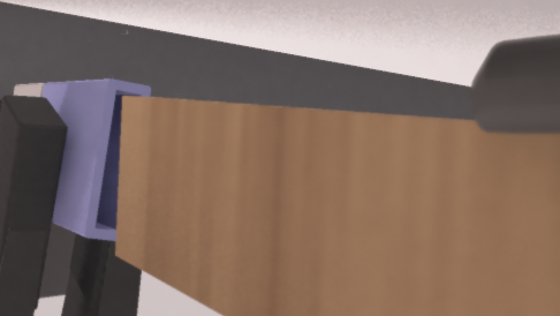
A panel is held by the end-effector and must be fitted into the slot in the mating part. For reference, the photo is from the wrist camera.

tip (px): [131, 175]
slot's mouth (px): [118, 160]
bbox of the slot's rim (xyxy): [95, 89, 141, 231]
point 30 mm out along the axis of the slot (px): [207, 176]
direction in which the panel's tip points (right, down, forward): [-0.34, -0.01, 0.94]
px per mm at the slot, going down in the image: 5.9
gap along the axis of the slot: 19.7 mm
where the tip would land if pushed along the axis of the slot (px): [82, 165]

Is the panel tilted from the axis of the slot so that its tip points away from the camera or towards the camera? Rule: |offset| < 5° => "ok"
ok

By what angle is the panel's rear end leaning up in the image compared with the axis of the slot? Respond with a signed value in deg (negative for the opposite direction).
-2

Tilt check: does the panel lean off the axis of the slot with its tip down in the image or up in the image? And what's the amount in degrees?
2° up

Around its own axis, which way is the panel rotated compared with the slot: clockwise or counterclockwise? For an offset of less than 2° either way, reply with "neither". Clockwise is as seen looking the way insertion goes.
counterclockwise

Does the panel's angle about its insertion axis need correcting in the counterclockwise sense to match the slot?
No.

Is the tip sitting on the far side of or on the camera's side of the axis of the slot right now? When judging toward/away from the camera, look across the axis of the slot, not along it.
camera's side

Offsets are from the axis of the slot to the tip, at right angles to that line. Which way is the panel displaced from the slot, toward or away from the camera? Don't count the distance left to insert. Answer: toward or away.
toward
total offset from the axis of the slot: 6.7 mm
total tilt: 2°
